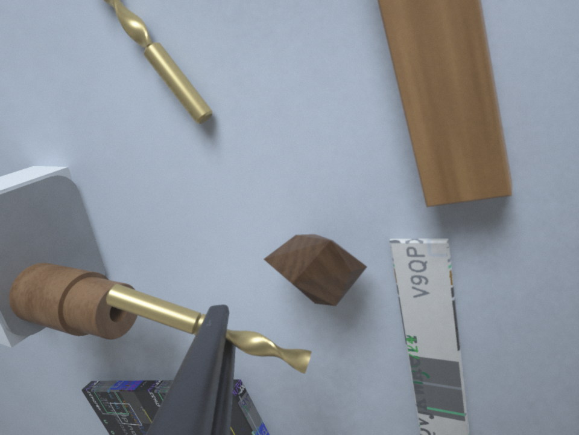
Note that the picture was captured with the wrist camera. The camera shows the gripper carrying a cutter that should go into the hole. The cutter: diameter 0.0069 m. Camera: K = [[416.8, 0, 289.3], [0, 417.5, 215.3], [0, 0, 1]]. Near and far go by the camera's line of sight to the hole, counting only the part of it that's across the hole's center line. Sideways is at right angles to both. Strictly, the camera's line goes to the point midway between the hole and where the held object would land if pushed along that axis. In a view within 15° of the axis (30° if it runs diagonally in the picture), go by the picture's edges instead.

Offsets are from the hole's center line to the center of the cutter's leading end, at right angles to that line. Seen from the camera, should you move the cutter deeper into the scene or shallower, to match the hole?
Deeper
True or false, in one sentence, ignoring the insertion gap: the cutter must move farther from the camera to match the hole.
True, it must move farther from the camera.
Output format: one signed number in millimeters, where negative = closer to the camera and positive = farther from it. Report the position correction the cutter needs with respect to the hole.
22.9
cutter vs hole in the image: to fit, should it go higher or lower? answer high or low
low
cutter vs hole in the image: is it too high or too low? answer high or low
high
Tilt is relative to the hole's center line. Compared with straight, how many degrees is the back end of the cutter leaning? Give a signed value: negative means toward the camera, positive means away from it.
+27°
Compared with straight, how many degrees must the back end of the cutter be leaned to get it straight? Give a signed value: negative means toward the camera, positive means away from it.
-27°
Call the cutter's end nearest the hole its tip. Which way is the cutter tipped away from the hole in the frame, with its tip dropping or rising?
rising
